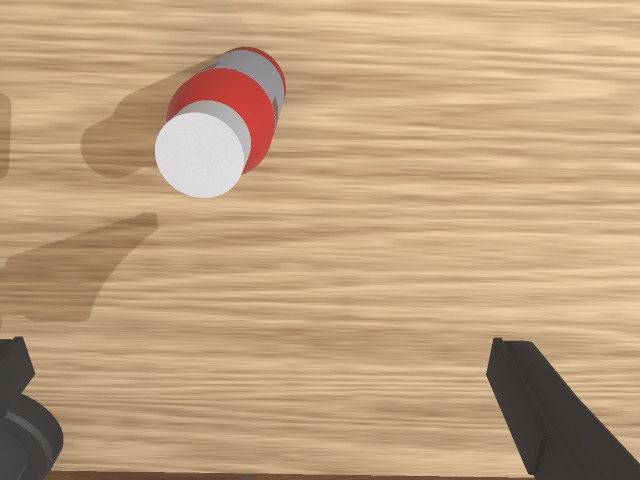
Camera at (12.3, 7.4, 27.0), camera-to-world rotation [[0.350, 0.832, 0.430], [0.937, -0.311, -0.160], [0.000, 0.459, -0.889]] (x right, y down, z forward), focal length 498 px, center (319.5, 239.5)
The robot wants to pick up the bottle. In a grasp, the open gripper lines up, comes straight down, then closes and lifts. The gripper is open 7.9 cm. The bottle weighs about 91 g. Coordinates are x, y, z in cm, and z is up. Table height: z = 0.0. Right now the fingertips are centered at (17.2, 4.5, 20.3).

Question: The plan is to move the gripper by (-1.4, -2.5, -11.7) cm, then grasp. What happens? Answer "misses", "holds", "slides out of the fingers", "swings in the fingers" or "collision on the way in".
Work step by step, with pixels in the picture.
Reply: Open fingertips: (113, 138) and (322, 139)
Their height above the table: 8.6 cm
Way in: clear.
The fingers overlap it by 3.3 cm from their tips.
Width at the pads: 3.7 cm
Once gripped, the pads press on it about 20° from head-on.
Weight: about 91 g
Center of mass: (232, 110), 0.3 cm horizontally from the middle of where it's gripped
The pads can hold that.
Answer: holds
